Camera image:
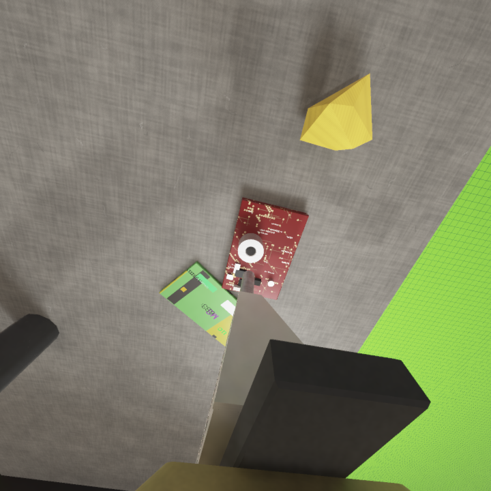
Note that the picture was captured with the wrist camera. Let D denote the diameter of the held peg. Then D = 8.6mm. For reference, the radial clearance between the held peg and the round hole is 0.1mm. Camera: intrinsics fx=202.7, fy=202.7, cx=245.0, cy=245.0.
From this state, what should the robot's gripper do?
Tilt the held peg's back end 3° to the right and 5° further from the camera, pivoting on its leading end. Move the held peg 1.2 mm to the right and 2.5 mm nearer to the camera. Then push it straight in.
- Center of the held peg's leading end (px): [248, 275]
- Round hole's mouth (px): [250, 251]
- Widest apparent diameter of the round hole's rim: 10 px
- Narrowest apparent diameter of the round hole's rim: 9 px
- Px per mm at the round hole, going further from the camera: 1.0
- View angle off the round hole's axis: 26°
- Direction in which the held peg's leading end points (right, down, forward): [0.08, -0.33, 0.94]
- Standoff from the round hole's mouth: 34.5 mm
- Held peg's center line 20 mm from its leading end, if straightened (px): [248, 293]
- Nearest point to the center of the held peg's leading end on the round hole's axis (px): [250, 272]
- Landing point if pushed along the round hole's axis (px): [249, 254]
